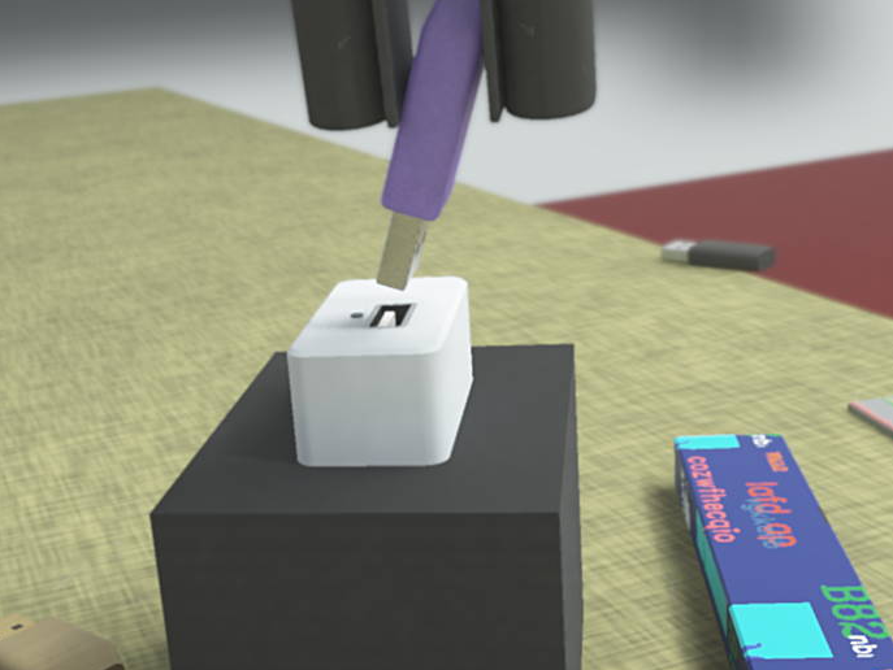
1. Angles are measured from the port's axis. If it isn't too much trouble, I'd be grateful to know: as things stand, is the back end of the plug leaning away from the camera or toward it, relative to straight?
Toward
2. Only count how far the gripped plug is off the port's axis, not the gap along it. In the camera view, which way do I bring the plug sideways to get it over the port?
To the left
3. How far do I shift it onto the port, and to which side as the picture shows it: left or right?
1.5 mm to the left
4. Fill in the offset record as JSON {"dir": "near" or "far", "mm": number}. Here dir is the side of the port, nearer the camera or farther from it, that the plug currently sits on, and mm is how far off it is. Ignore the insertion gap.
{"dir": "near", "mm": 3.0}
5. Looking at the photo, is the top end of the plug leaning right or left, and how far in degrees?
Right, 17°
